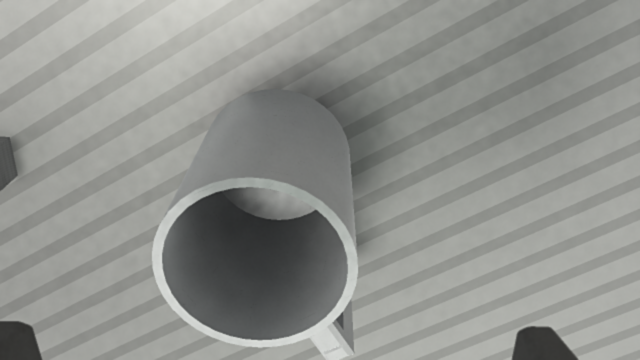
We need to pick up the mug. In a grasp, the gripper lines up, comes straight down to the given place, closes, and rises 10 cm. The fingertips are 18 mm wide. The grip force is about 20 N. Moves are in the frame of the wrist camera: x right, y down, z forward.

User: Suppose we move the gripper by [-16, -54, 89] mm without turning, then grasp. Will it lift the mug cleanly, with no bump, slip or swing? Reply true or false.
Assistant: false

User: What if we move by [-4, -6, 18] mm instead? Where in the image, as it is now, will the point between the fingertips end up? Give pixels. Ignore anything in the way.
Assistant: [263, 303]

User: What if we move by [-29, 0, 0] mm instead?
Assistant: [129, 353]
